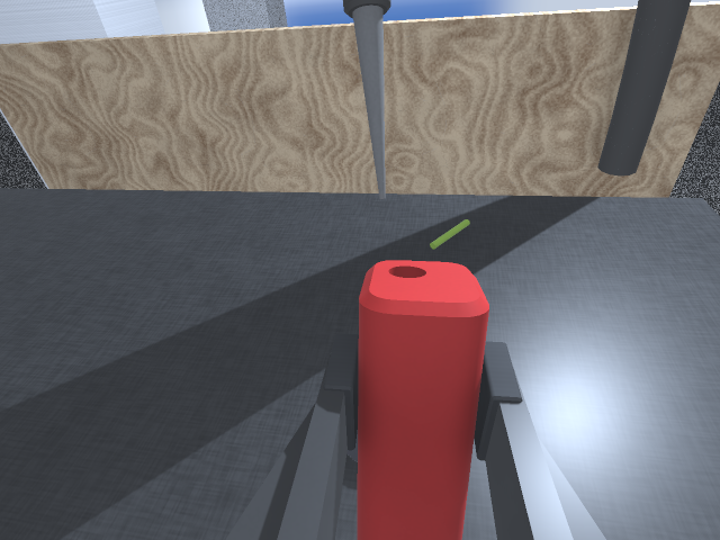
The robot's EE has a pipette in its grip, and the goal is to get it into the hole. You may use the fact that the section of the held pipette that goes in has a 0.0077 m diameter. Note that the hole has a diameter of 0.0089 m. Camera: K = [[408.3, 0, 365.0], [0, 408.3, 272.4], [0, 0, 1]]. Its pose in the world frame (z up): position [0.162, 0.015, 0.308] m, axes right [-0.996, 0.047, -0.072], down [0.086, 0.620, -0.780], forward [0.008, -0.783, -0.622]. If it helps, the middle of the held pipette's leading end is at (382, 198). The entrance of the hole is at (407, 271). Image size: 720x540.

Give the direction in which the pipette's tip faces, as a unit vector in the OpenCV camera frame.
[0.09, 0.97, 0.20]

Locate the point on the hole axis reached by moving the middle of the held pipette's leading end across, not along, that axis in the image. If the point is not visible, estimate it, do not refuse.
(410, 212)

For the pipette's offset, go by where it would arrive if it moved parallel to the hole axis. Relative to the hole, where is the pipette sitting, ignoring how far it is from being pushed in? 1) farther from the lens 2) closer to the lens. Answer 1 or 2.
1

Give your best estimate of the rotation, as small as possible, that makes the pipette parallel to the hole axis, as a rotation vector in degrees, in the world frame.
[-7, -5, -3]

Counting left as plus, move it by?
-7 mm

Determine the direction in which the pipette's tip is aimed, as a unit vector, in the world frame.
[0.00, 0.45, -0.89]

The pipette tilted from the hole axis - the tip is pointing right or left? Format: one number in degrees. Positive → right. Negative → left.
6

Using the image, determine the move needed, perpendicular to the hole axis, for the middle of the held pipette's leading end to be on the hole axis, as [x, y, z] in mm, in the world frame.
[-5.0, 19.1, 6.4]

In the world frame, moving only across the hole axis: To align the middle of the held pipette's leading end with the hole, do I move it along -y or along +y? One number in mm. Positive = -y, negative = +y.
-19

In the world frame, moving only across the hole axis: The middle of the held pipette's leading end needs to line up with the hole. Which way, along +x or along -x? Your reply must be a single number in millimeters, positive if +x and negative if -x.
-5

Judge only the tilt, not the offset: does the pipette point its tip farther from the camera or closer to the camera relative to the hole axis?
closer

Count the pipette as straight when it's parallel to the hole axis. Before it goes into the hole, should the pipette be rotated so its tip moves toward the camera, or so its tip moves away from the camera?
It should be rotated so its tip moves away from the camera.
